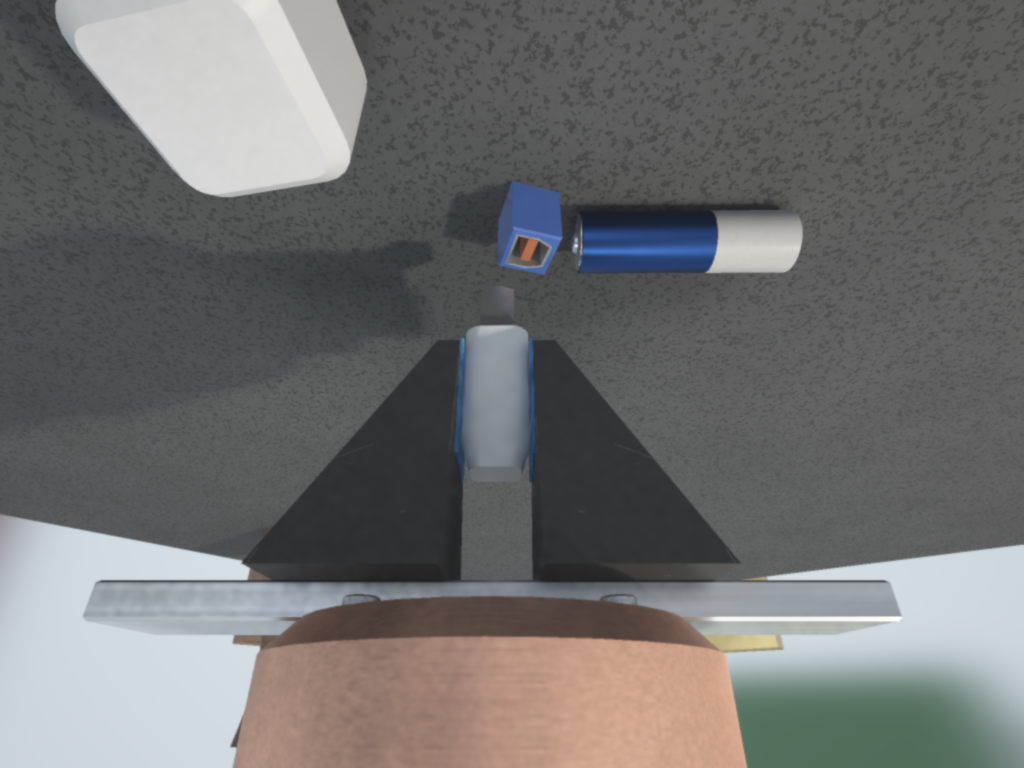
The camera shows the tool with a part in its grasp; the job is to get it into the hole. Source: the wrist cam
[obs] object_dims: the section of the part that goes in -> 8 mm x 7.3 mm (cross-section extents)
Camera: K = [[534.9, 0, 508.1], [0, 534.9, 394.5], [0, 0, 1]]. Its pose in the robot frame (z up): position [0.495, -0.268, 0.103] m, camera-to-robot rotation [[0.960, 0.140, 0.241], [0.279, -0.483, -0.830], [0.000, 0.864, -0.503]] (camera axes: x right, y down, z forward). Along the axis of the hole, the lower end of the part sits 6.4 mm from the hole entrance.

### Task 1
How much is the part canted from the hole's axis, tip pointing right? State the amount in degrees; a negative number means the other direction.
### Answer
0
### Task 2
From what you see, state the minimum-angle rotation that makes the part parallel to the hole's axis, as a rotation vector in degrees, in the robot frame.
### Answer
[0, 0, 0]
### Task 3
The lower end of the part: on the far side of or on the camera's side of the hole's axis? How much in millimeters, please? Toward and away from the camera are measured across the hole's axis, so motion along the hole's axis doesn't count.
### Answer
7 mm to the far side
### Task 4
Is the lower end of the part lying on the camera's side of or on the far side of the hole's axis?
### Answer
Far side
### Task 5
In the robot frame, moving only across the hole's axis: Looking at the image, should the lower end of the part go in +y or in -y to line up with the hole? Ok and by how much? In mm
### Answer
9 mm +y
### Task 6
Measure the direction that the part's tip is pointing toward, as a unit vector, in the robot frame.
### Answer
[0.00, 0.00, -1.00]
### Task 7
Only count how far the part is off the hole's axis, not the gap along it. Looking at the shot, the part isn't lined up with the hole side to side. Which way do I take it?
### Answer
Right
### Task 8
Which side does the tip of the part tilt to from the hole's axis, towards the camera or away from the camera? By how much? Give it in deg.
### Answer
0°
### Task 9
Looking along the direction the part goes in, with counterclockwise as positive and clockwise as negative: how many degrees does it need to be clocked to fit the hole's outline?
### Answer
-16°
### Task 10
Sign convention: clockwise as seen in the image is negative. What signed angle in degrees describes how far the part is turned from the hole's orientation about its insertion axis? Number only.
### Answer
16
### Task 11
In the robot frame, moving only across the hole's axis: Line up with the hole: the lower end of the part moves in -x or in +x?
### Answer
+x
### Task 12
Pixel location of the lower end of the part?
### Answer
[497, 296]
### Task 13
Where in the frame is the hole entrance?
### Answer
[529, 253]
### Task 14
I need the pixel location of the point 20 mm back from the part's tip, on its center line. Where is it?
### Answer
[497, 369]
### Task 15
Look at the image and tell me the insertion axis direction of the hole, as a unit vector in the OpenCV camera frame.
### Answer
[0.00, -0.86, 0.50]
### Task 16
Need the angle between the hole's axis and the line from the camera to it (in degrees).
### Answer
45
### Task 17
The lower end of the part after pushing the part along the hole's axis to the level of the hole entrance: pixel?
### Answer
[498, 275]
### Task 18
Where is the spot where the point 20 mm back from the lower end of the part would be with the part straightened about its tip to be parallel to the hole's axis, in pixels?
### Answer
[497, 369]
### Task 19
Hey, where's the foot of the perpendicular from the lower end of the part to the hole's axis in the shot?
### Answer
[529, 274]
